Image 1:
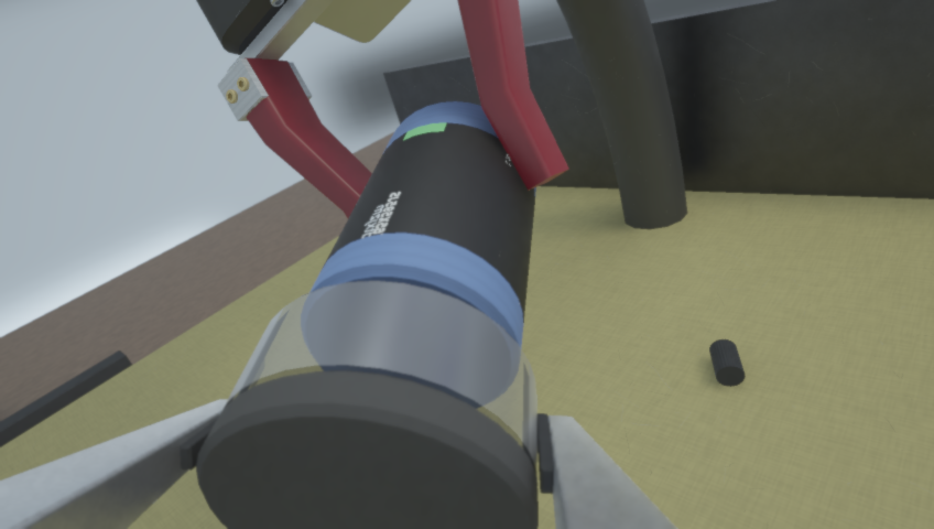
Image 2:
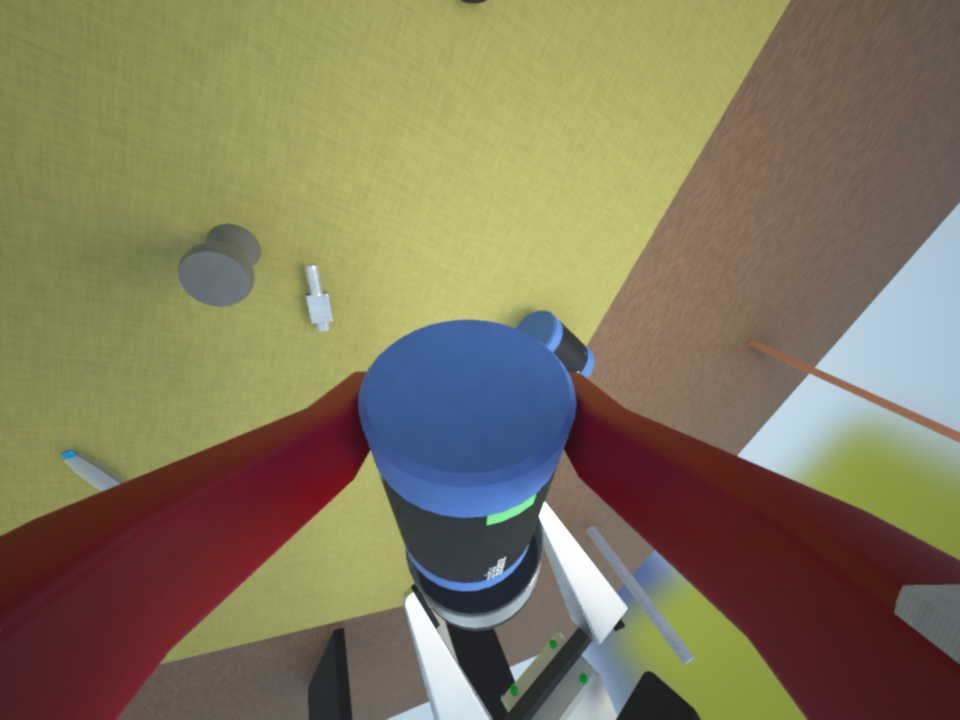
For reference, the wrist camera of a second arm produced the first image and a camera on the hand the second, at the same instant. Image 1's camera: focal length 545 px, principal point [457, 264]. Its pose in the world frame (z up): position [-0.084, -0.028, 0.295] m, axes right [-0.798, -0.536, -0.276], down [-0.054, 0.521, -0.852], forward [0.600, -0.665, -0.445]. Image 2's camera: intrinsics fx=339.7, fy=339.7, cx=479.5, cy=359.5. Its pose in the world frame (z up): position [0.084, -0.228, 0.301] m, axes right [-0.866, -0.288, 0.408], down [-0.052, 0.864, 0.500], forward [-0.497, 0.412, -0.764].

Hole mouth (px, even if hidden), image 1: [396, 387]
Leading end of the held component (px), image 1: [406, 354]
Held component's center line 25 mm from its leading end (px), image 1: [426, 288]
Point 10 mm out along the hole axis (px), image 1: [404, 355]
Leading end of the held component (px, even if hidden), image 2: [467, 516]
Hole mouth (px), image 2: [473, 532]
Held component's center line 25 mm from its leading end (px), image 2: [467, 491]
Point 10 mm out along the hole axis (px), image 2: [472, 524]
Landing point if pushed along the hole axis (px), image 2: [469, 527]
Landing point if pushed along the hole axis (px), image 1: [397, 395]
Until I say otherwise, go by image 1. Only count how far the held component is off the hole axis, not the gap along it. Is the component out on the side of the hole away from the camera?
Yes
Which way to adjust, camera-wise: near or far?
Near.
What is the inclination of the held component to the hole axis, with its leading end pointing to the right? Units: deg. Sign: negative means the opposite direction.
-2
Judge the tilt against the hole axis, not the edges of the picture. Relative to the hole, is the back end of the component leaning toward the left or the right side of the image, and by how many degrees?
Toward the right side, 2 degrees
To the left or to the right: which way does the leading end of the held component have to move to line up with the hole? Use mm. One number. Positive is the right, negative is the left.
-1
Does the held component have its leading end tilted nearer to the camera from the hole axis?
No
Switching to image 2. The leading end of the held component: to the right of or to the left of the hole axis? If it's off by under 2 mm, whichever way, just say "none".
none
